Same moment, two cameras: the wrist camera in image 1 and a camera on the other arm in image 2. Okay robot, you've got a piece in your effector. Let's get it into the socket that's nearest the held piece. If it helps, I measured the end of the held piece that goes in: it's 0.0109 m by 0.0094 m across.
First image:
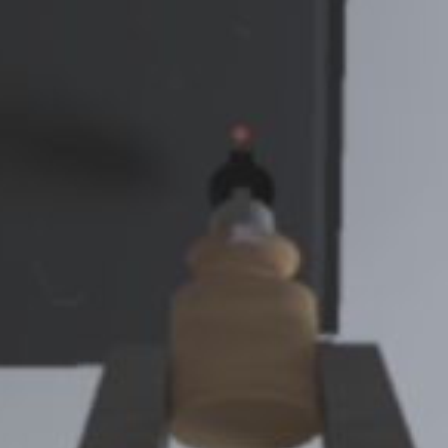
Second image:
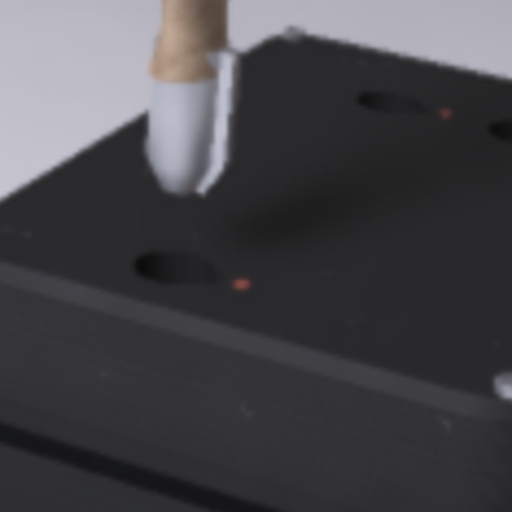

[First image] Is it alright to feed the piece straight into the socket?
Yes. It's lined up and straight, so guide it straight in.
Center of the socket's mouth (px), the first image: (241, 192)
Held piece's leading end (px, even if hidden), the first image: (241, 217)
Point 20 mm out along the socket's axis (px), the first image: (242, 239)
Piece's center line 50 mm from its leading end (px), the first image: (244, 376)
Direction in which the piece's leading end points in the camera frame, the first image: [0.01, -0.41, 0.91]
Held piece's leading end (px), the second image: (180, 186)
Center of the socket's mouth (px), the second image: (174, 267)
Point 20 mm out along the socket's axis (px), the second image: (186, 122)
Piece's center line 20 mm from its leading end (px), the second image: (193, 36)
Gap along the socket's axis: 11.4 mm
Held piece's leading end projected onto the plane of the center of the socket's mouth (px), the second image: (174, 267)
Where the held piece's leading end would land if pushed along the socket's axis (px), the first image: (241, 192)
